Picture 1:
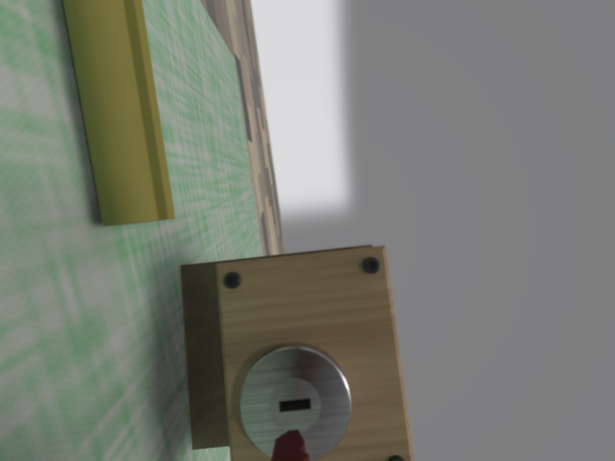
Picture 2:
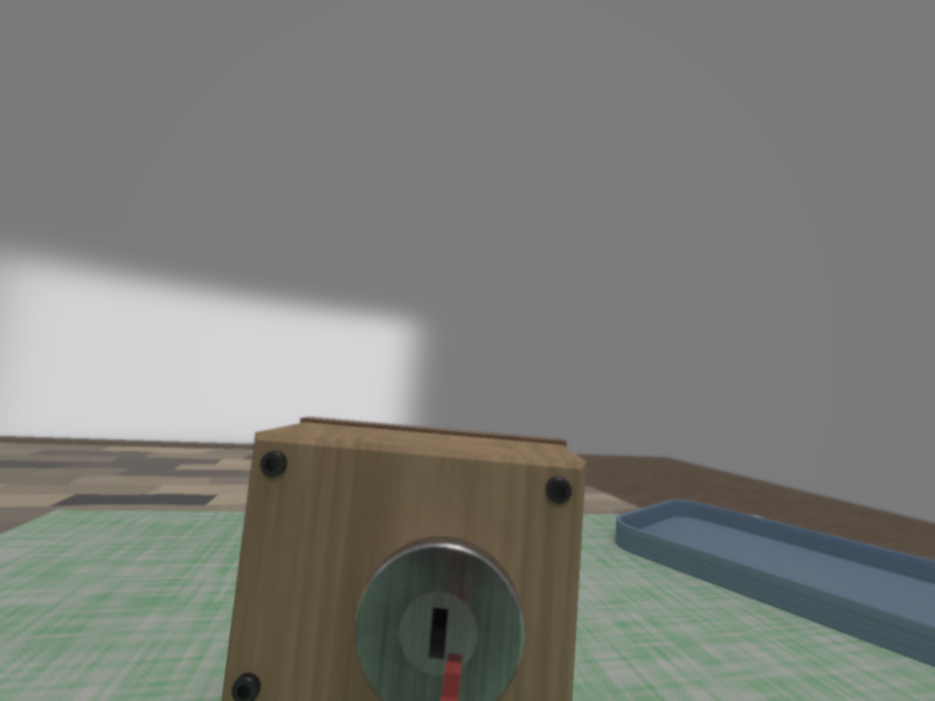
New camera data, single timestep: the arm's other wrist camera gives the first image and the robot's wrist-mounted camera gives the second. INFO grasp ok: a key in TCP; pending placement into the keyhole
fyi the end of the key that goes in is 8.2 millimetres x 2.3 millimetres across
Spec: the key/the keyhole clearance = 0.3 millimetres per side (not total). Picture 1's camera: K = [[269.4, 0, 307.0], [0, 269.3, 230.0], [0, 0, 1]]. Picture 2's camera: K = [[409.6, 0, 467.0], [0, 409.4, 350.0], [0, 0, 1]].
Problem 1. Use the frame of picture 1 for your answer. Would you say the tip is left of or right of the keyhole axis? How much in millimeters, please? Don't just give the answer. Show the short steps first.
Tip at (293, 434), keyhole at (294, 405)
Gap along the axis ≈ 6.9 mm
Pushed straight in, it lands at (295, 417)
Its miss has a component of 2.4 px right
Scale that way ≈ 3.65 px/mm
Offset = 2.4 / 3.65 = 0.7 mm
Final answer: 0.7 mm right

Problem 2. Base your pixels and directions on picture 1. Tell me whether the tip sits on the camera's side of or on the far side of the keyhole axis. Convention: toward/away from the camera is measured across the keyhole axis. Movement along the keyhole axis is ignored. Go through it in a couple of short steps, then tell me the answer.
Picture 1: tip at (293, 434), keyhole at (294, 405)
Picture 2: tip at (454, 661), keyhole at (438, 633)
Let g be the gap along the axis, d the offset away from picture 1's camera, and s the offset to the right in picture 1
s ≈ 0.7 mm
In picture 1 it looks 6.1 mm out along the axis: 0.47 g + 0.88 d - 0.01 s = 6.1
In picture 2 it looks 3.3 mm across the axis (right is positive): 0.99 d + 0.15 s = 3.3
Solving: g = 7.0 mm, d = 3.2 mm
Final answer: far side

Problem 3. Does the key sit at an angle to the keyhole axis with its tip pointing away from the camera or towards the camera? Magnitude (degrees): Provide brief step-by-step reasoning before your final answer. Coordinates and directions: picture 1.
If it were straight, the key would be seen about 32° from end-on
It's seen about 31° from end-on
Its rear end leans 32 - 31 = 1° towards the camera, so its tip points away from the camera
Final answer: 1° away

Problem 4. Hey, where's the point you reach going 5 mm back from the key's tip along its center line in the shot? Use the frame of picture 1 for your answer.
(292, 448)

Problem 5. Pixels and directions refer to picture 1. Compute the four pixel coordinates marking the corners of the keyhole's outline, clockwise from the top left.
(278, 401), (310, 398), (311, 409), (279, 412)

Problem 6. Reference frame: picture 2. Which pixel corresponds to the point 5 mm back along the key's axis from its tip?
(451, 683)

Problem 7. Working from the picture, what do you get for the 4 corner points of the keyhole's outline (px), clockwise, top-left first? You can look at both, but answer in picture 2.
(432, 606), (448, 608), (444, 659), (428, 657)

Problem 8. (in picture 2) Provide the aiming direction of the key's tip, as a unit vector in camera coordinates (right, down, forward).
[0.05, 0.10, 0.99]

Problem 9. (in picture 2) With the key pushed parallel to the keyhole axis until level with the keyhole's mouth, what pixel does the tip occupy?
(456, 635)

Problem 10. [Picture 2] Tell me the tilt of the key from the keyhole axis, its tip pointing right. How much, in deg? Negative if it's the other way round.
1
